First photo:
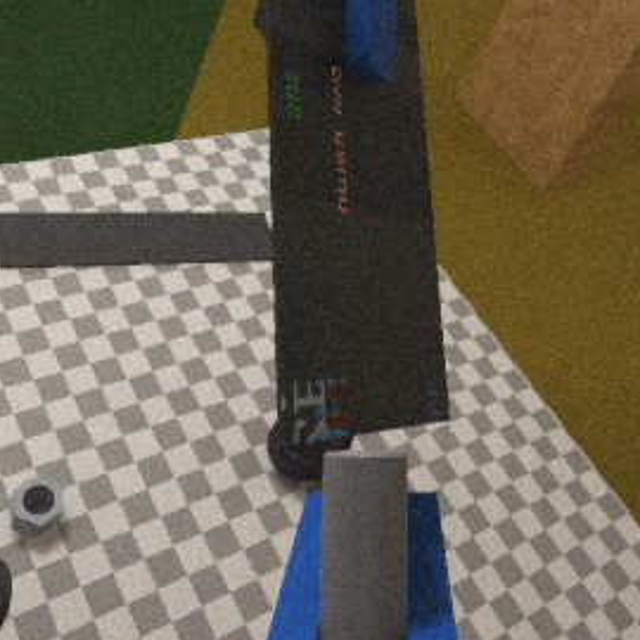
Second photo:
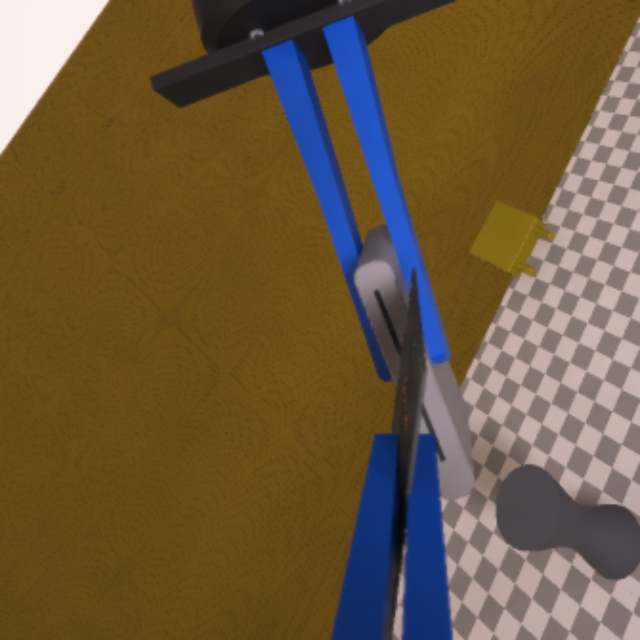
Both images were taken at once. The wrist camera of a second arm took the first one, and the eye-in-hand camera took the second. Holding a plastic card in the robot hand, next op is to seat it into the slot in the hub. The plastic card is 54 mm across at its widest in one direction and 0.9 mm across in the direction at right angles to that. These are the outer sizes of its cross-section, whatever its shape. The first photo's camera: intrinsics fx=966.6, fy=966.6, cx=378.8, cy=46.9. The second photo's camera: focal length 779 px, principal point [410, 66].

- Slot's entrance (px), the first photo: [376, 451]
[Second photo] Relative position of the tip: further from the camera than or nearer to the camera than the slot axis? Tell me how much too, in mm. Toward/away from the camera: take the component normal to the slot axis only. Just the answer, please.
5.6 mm nearer
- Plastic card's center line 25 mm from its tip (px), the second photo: [402, 393]
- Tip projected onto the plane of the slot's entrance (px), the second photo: [401, 356]
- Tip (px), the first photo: [376, 432]
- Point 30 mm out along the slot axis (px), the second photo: [406, 428]
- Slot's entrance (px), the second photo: [409, 376]
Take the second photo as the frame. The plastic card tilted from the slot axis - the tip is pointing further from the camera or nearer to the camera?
Further
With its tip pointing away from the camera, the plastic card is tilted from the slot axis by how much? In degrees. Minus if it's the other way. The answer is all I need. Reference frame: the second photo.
5
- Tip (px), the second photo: [401, 360]
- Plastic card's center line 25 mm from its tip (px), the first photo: [366, 278]
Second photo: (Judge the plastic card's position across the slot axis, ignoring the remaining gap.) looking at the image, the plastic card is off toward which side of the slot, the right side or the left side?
the left side
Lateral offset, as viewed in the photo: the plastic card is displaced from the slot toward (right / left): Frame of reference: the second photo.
Left
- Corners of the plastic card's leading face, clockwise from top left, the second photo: [411, 272], [414, 272], [391, 450], [388, 450]
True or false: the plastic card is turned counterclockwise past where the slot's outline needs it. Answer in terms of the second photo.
False
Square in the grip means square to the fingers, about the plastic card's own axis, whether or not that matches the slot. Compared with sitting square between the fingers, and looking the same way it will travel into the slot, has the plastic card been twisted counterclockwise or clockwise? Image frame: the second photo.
clockwise
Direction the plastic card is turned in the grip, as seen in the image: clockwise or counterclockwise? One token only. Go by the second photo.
clockwise
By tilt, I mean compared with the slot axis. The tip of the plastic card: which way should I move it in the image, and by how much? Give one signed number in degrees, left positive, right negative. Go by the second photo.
-2°
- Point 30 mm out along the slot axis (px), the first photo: [377, 273]
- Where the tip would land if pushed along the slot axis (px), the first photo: [375, 451]
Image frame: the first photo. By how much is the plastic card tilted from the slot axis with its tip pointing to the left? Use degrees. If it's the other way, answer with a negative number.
-4
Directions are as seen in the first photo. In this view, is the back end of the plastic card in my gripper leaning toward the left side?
Yes
